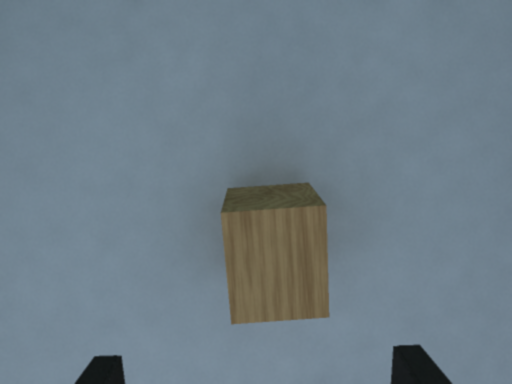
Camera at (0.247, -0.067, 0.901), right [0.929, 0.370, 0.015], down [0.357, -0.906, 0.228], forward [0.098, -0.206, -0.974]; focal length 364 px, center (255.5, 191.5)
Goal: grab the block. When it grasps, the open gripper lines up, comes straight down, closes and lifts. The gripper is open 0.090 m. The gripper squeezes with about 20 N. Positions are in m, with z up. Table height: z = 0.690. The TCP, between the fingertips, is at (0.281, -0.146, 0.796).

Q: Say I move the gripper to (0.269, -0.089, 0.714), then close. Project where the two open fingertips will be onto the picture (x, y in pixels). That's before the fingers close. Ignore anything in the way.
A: (187, 166) and (360, 161)

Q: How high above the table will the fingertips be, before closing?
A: 0.024 m

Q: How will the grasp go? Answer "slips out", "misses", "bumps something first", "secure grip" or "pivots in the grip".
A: misses
